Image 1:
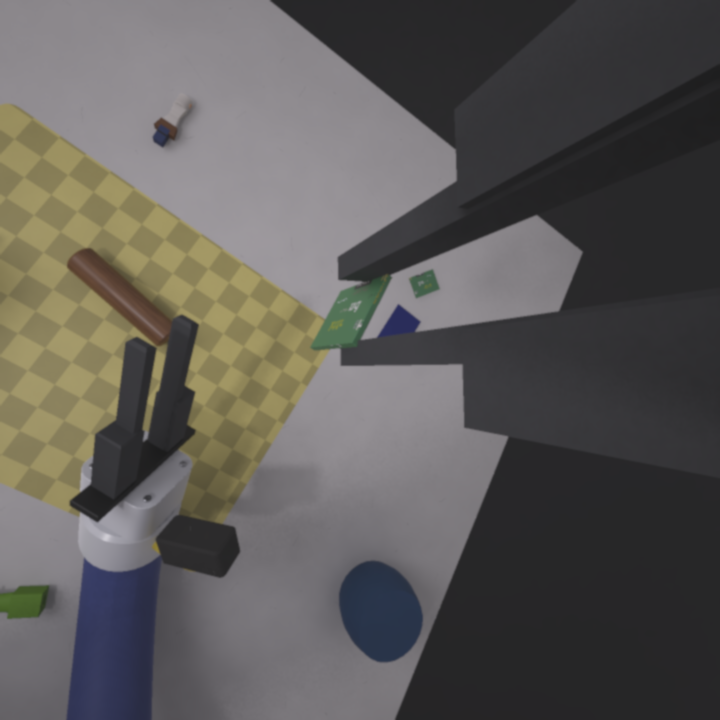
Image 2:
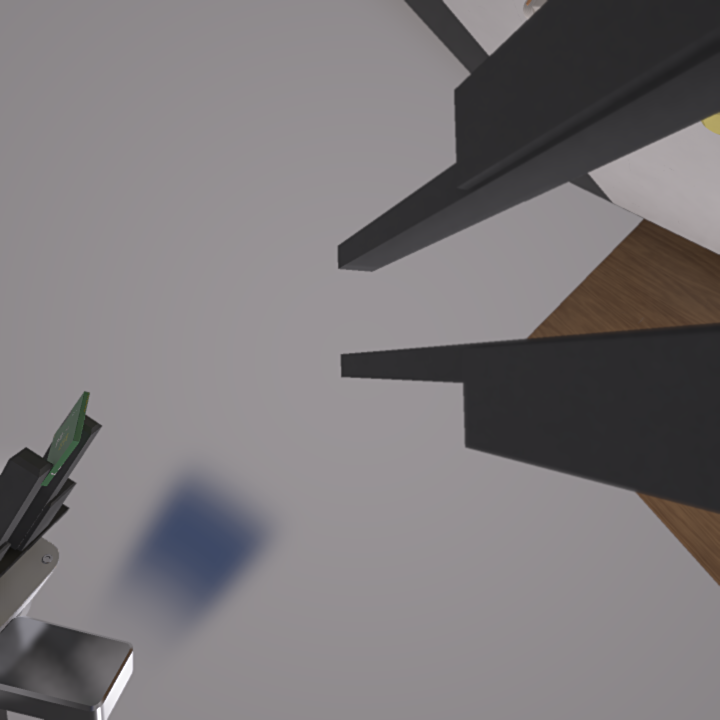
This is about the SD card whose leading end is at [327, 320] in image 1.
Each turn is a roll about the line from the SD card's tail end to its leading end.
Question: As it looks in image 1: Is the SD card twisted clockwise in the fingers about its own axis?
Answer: yes
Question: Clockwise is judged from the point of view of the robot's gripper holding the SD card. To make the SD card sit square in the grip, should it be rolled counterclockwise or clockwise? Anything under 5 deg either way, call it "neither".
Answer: counterclockwise
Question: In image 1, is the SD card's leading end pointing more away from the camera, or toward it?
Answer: away
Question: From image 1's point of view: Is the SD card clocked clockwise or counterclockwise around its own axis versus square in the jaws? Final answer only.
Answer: clockwise
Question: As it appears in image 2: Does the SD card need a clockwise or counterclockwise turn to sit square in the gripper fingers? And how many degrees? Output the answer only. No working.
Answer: clockwise, 31.4 deg
